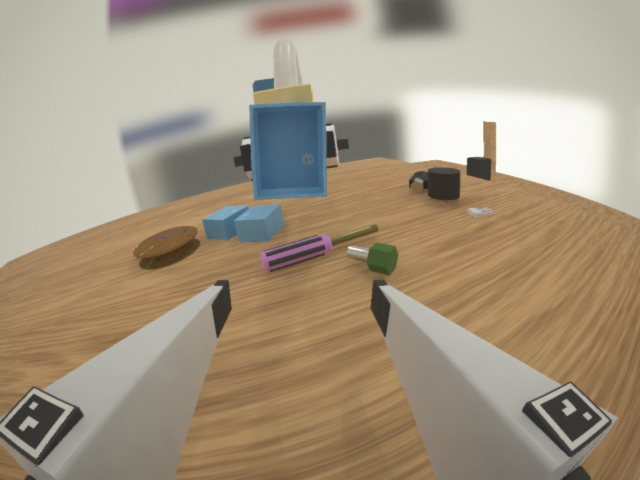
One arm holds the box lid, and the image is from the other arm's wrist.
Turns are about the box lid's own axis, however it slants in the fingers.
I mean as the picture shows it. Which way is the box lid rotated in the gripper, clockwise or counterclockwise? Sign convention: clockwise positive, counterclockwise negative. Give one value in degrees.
+7

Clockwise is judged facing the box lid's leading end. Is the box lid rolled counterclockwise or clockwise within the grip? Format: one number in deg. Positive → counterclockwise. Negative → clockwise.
-7

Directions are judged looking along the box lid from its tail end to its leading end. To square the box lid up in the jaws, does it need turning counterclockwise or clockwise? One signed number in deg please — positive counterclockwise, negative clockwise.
-7

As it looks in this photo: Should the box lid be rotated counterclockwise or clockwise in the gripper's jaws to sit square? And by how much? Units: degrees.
counterclockwise, 7 degrees
